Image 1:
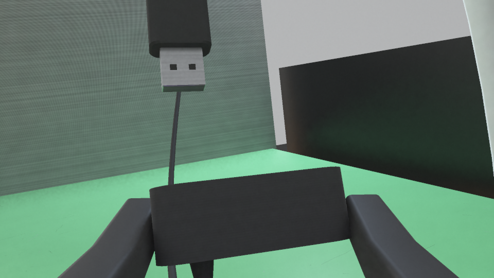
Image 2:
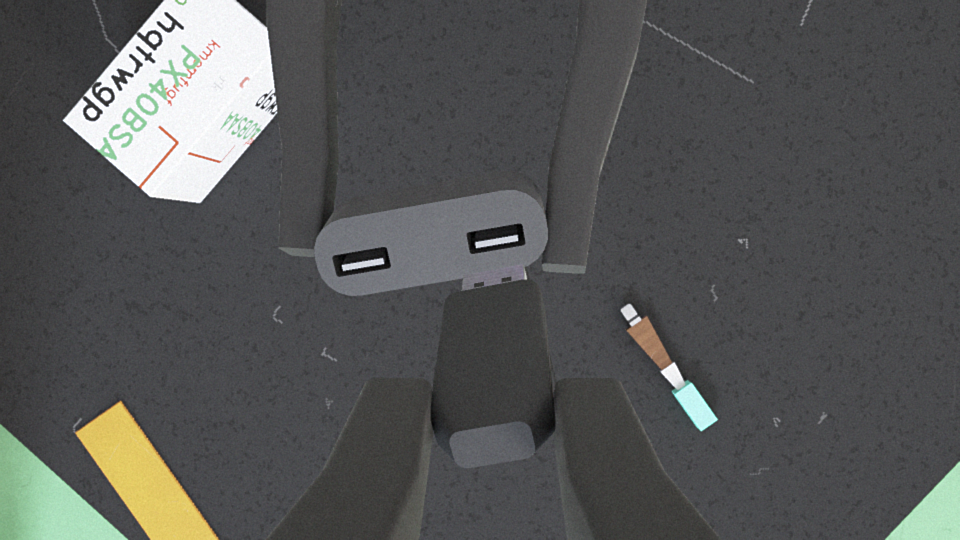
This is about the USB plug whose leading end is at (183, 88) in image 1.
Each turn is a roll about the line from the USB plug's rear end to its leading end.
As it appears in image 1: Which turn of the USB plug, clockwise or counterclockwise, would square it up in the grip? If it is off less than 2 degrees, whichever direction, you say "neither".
counterclockwise
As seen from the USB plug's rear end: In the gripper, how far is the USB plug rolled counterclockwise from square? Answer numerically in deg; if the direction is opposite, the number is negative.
12
